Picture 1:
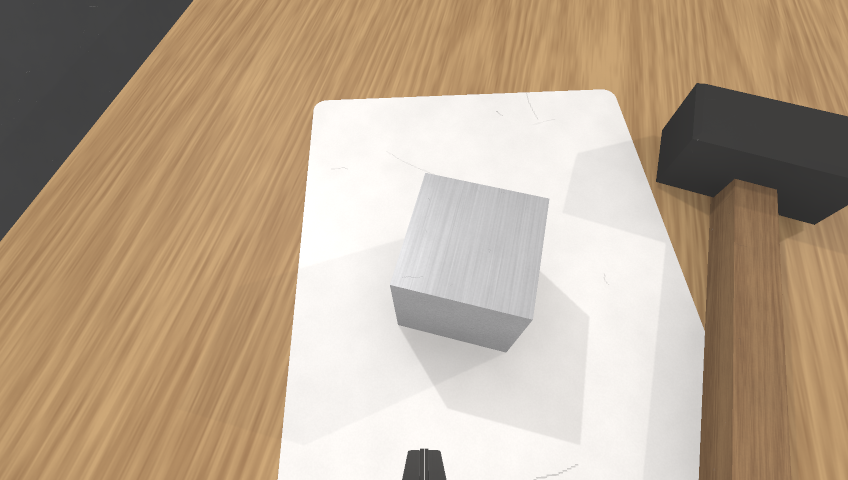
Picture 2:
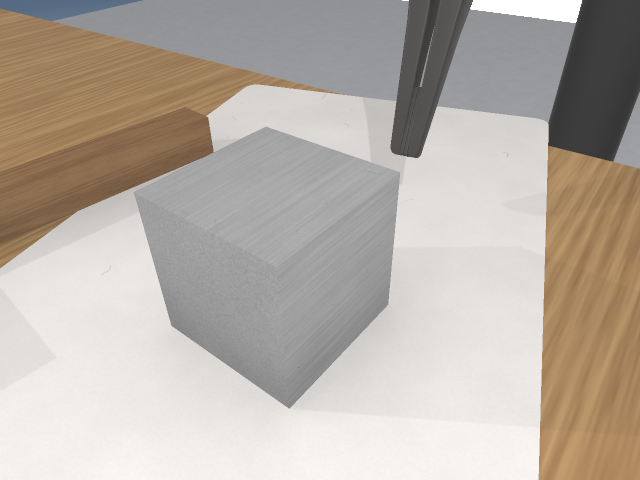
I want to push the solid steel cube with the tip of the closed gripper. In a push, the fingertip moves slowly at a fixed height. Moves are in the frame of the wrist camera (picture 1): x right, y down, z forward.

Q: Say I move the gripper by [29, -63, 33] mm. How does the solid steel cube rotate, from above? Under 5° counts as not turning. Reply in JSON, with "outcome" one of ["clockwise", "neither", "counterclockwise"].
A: {"outcome": "counterclockwise"}
